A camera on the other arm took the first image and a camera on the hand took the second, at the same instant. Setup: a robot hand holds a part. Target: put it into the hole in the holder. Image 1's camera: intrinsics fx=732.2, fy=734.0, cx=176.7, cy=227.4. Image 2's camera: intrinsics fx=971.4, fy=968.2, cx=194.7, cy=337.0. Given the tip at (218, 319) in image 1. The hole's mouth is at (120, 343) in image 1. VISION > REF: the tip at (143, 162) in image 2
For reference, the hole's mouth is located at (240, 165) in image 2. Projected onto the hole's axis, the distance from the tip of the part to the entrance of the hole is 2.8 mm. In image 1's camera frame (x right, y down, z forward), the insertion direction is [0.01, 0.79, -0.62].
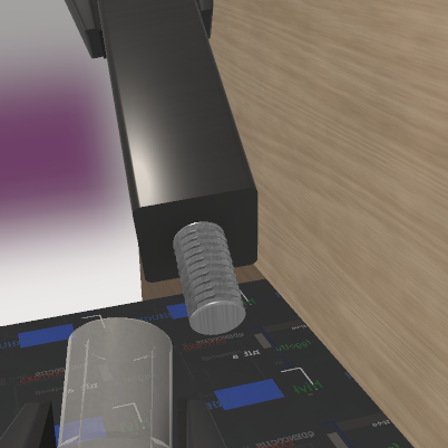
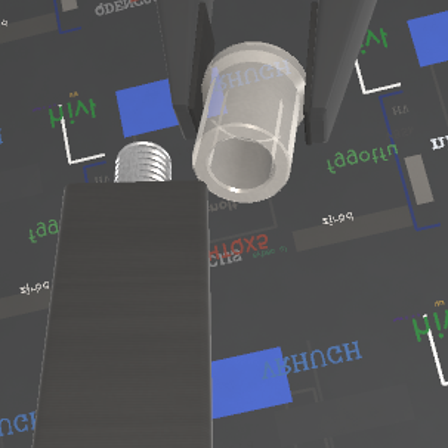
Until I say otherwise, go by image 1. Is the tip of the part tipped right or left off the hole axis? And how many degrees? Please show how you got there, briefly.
Tip at (218, 319)
50 mm back along its center line: (171, 124)
If it were straight, that would be at (208, 115)
The difference has a component of 36.5 px left
At about 4.71 px/mm, that's 36.5 / 4.71 = 7.7 mm
Its tail end leans asin(7.7 / 50) = 9° that way, so its tip points right
Answer: right, 9°

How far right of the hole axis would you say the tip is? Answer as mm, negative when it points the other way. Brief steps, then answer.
Tip at (218, 319), hole at (120, 343)
Gap along the axis ≈ 2.8 mm
Pushed straight in, it lands at (218, 334)
Its miss has a component of 98.5 px right
Scale that way ≈ 5.95 px/mm
Offset = 98.5 / 5.95 = 16.6 mm
Answer: 16.6

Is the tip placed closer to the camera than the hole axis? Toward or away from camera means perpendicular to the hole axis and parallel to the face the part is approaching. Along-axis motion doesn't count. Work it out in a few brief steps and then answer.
Image 1: tip at (218, 319), hole at (120, 343)
Image 2: tip at (143, 162), hole at (240, 165)
Let g be the gap along the axis, d the offset away from image 1's camera, and s the offset to the right in image 1
s ≈ 16.6 mm
In image 1 it looks 4.5 mm out along the axis: 0.87 g - 0.49 d + 0.04 s = 4.5
In image 2 it looks 2.6 mm out along the axis: 0.63 g + 0.76 d + 0.18 s = 2.6
Solving: g = 2.8 mm, d = -2.8 mm
Answer: yes

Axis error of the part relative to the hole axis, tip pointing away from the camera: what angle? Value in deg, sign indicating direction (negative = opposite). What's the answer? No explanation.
-2
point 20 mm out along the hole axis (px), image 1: (124, 248)
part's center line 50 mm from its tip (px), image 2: (132, 389)
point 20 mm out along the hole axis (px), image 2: (225, 242)
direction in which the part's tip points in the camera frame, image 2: [0.00, -0.76, 0.65]
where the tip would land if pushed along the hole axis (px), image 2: (146, 152)
